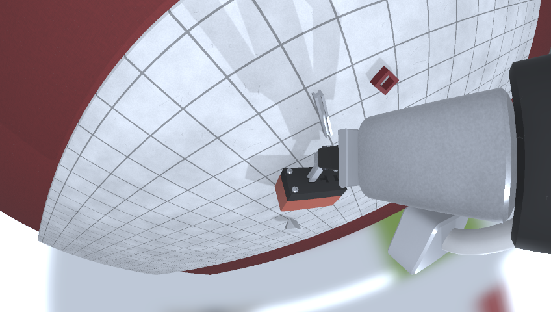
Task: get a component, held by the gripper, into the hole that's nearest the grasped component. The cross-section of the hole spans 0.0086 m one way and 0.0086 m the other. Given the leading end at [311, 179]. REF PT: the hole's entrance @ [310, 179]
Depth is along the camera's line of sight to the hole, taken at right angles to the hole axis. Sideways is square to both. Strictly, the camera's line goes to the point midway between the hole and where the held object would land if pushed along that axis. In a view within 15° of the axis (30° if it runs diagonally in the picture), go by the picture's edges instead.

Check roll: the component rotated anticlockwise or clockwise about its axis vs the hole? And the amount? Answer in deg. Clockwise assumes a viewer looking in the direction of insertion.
Hard to tell from this view: somewhere between 34° clockwise and 12° anticlockwise. A closer look or another angle would help.

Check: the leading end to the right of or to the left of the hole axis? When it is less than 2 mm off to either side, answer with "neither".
neither

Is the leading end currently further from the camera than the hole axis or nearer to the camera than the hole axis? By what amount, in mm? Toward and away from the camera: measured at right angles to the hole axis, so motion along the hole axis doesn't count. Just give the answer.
0 mm

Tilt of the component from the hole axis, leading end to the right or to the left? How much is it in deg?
0°
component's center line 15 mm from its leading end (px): [316, 171]
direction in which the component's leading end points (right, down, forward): [-0.24, 0.64, 0.73]
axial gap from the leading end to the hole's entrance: 1 mm
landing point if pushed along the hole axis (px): [310, 179]
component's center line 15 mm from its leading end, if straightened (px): [316, 171]
